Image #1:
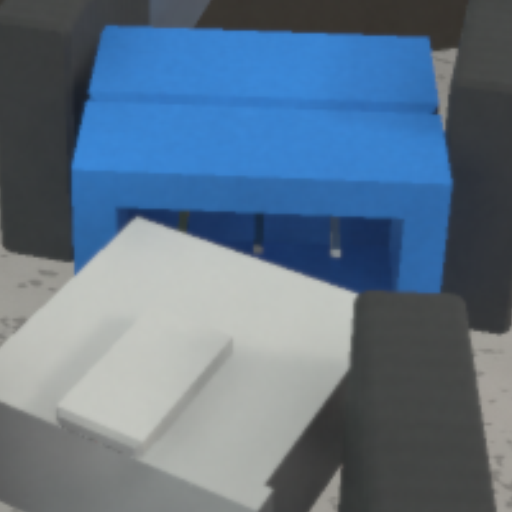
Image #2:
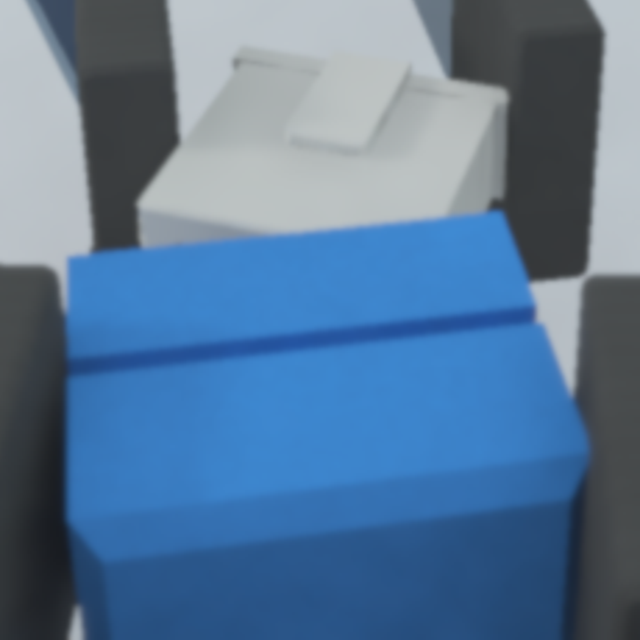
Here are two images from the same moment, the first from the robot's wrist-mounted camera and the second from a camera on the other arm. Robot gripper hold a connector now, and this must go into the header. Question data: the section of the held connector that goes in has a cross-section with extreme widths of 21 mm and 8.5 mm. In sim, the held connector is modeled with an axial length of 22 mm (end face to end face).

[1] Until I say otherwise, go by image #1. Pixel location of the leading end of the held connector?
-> (260, 304)
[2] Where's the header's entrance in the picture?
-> (257, 261)
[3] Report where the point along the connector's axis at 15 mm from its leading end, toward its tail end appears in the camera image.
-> (154, 428)
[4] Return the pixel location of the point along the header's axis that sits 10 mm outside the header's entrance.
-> (254, 348)
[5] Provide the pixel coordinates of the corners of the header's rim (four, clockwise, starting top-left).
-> (115, 207), (404, 218), (395, 314), (117, 303)
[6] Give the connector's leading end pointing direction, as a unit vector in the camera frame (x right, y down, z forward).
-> [0.48, -0.41, 0.78]
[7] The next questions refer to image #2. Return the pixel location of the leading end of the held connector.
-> (279, 280)
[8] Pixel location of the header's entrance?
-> (292, 327)
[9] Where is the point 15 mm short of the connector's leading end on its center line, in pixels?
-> (347, 162)
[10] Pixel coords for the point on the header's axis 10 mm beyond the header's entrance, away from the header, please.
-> (275, 237)
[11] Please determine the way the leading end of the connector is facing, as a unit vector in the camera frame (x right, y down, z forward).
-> [-0.28, 0.46, -0.85]
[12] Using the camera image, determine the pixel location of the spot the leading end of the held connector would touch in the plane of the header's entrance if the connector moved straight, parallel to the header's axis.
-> (287, 328)
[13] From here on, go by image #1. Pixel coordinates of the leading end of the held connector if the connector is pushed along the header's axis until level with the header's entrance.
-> (261, 261)
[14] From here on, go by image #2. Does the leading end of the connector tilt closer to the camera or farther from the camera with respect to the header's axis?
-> Closer
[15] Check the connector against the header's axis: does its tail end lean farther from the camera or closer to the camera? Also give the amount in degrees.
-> 3° farther
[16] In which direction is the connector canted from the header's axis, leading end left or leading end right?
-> Left
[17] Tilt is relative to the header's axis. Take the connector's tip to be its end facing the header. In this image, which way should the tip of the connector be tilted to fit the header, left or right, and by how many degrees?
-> Right, 27 degrees
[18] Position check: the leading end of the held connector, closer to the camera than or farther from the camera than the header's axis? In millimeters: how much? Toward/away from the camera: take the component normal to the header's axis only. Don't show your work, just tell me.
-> 0.0 mm
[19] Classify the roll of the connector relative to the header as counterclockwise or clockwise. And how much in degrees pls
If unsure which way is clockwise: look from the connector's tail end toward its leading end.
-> 0°
